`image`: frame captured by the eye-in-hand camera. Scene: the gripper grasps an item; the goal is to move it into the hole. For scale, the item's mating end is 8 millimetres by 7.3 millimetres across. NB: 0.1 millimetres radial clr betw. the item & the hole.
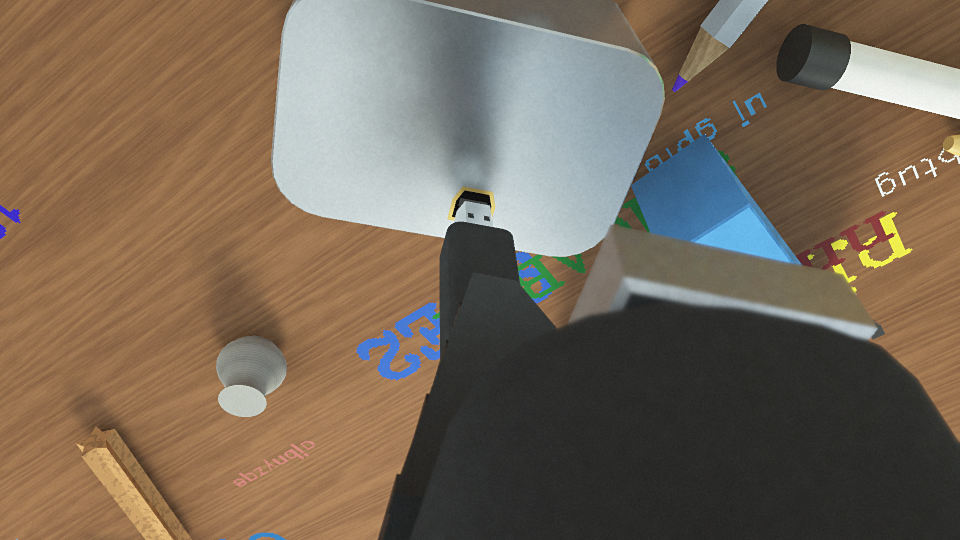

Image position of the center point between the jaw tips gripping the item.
(477, 330)
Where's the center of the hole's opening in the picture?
(473, 206)
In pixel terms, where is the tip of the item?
(473, 216)
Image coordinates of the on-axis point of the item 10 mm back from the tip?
(475, 242)
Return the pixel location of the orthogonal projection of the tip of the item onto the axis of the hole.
(473, 216)
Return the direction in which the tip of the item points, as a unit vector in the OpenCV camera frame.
[-0.05, -0.61, 0.79]
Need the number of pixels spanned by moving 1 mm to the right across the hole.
4.4
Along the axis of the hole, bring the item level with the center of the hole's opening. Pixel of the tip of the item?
(472, 206)
